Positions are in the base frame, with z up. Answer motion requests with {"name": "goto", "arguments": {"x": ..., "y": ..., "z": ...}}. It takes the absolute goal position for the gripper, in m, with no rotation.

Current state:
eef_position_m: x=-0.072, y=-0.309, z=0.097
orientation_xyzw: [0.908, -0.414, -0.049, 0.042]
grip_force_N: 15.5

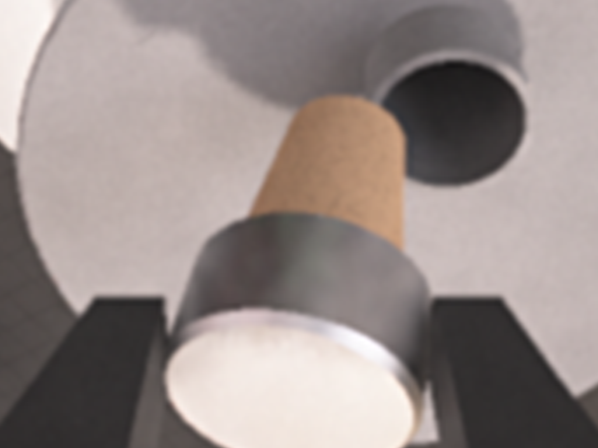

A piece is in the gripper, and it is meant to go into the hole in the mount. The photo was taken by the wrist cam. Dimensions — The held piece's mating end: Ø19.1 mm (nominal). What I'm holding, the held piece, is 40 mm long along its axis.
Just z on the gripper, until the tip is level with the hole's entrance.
{"name": "goto", "arguments": {"x": -0.072, "y": -0.309, "z": 0.094}}
